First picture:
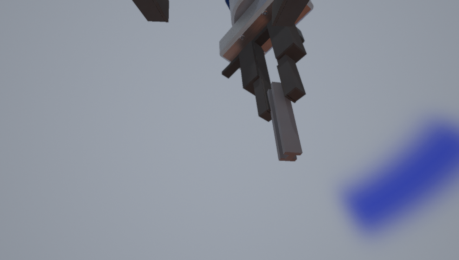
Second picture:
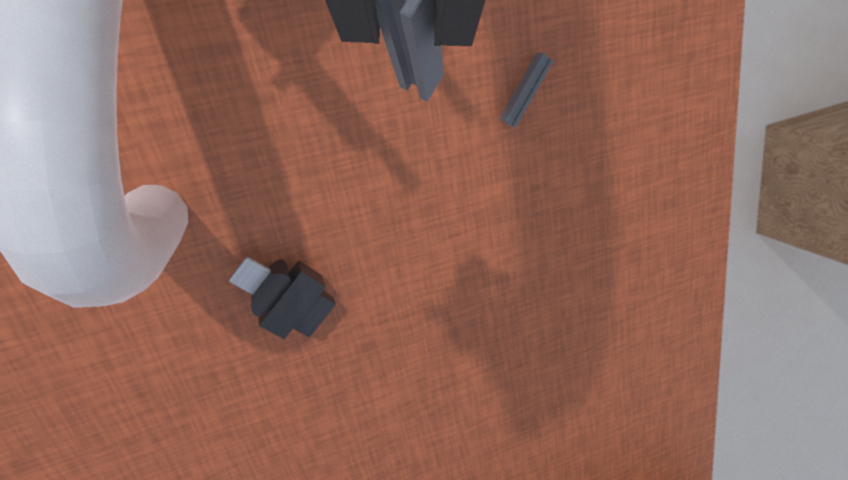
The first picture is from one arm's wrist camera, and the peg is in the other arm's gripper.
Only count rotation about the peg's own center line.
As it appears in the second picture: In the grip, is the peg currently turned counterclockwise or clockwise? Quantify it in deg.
Clockwise, 28°
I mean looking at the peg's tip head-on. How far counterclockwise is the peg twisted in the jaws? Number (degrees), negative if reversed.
28
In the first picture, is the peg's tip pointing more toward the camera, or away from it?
Toward
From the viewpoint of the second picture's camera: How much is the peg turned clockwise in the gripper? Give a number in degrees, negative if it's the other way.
28
